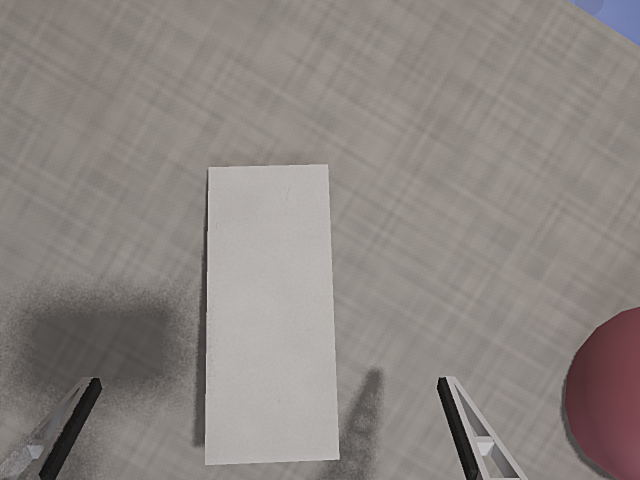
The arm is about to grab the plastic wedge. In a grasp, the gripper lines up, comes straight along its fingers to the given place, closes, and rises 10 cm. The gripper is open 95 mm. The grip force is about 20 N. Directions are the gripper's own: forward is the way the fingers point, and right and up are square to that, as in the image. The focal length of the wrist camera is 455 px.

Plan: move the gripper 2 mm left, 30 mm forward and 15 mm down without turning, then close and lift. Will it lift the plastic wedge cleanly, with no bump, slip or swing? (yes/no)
yes

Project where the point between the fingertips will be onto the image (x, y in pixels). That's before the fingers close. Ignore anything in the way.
(271, 350)

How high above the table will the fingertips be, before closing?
6 mm

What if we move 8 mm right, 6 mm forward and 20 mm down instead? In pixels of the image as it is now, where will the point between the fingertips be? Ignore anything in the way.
(300, 414)

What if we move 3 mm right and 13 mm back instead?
(279, 421)

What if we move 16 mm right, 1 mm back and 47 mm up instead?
(332, 240)
